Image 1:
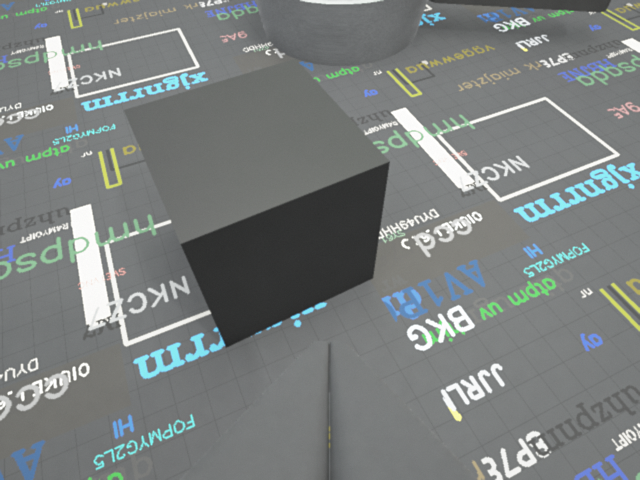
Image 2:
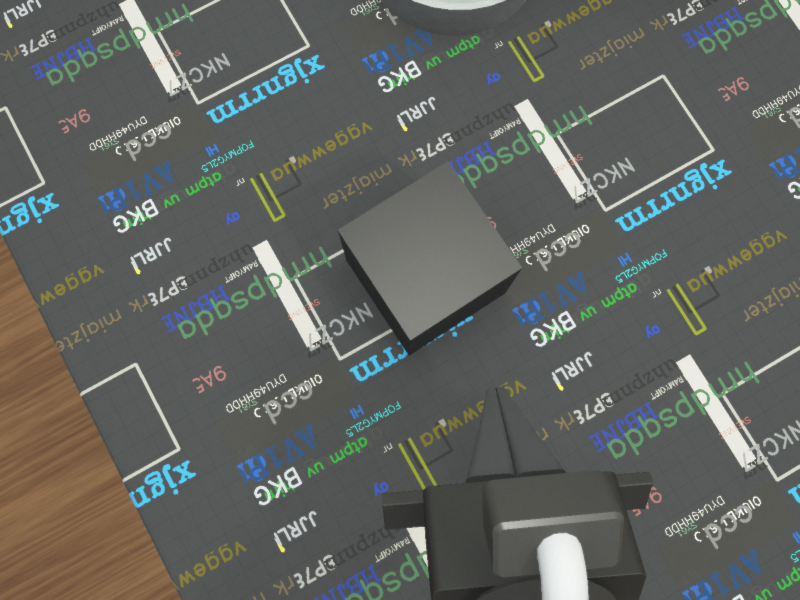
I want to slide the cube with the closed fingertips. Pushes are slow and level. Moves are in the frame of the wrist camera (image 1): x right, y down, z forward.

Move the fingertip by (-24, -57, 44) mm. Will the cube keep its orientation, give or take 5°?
Yes.

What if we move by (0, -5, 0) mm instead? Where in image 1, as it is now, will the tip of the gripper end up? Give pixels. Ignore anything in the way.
(329, 337)

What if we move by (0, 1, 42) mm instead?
(326, 329)
